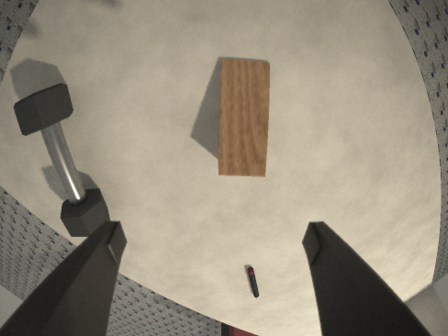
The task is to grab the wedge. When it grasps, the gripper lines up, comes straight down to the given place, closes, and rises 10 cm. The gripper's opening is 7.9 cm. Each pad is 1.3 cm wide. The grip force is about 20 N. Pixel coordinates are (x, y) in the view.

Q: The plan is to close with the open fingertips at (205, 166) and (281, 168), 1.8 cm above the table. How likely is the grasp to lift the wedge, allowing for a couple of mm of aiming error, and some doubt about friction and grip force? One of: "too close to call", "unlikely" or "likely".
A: likely
